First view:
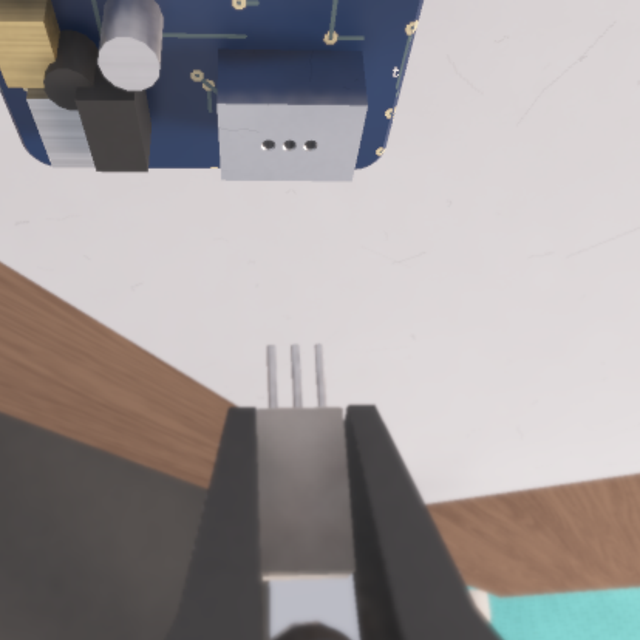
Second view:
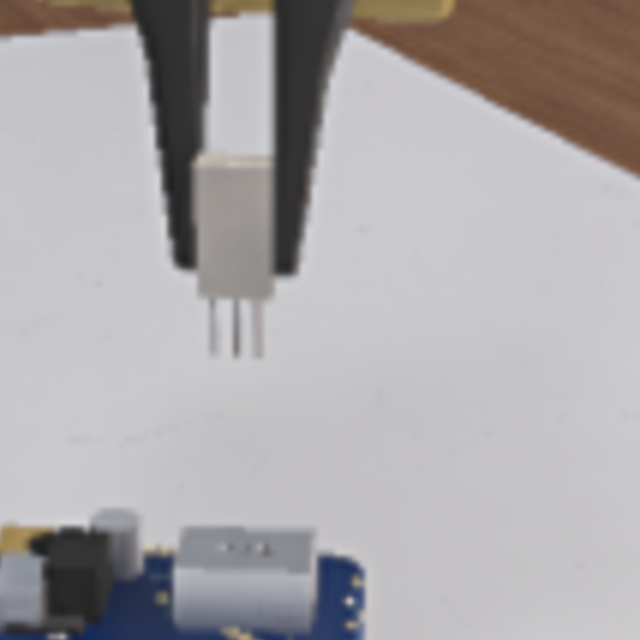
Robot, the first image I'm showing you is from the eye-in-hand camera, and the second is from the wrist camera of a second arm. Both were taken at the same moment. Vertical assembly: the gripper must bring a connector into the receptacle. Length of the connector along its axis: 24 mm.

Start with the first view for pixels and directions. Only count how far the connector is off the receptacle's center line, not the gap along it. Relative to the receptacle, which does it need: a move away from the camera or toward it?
toward
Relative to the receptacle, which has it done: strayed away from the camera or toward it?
away
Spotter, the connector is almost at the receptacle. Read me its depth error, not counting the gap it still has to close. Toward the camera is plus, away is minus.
-1.2 mm
